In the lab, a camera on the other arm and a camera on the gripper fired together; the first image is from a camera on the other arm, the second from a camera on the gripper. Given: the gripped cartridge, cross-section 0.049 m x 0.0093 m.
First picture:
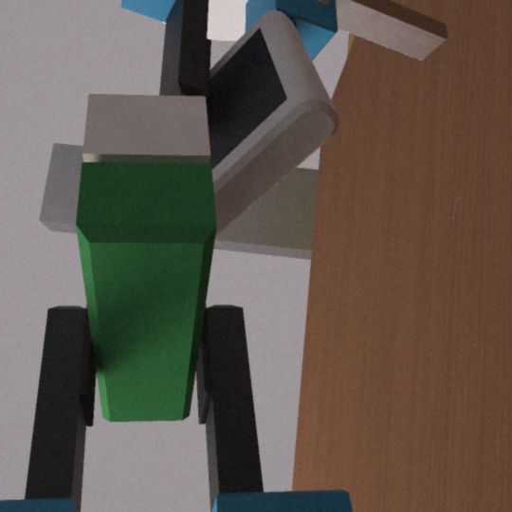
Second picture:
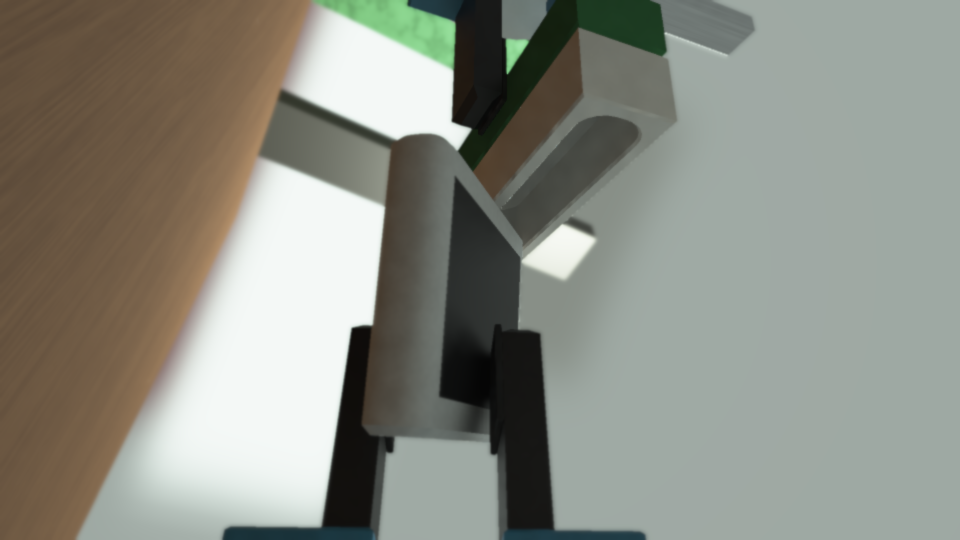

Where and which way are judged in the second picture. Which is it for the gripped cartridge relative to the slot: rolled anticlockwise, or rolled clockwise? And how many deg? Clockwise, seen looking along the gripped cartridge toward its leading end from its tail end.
anticlockwise, 39°
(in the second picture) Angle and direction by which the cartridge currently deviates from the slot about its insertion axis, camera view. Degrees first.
39° counterclockwise
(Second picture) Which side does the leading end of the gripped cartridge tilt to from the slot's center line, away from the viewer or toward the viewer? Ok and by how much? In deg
toward, 9°
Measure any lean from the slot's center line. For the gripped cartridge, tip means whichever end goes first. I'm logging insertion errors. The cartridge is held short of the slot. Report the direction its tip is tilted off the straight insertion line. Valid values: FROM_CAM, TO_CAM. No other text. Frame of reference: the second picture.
TO_CAM
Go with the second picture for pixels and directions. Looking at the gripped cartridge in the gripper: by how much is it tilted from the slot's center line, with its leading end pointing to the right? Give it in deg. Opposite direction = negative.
3
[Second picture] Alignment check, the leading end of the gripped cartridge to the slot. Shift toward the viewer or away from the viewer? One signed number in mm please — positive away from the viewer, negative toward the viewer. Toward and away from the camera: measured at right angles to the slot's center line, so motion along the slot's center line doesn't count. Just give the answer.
7
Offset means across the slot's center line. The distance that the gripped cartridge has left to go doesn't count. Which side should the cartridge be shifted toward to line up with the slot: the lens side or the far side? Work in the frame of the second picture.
the far side
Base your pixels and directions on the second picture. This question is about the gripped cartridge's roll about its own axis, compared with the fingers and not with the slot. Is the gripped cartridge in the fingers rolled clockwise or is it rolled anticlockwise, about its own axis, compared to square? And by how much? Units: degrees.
anticlockwise, 20°
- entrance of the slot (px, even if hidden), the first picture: (147, 222)
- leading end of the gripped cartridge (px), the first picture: (229, 202)
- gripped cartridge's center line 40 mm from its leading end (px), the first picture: (209, 95)
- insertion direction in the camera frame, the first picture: [0.05, 0.79, -0.62]
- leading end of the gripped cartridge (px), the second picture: (468, 197)
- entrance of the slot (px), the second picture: (543, 199)
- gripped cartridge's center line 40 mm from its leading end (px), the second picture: (452, 439)
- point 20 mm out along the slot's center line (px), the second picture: (546, 301)
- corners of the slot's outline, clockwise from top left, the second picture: (589, 111), (650, 129), (511, 258), (466, 250)
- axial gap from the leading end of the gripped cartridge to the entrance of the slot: 4 mm
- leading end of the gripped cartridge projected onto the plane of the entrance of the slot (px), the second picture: (469, 178)
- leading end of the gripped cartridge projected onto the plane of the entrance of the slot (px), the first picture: (231, 218)
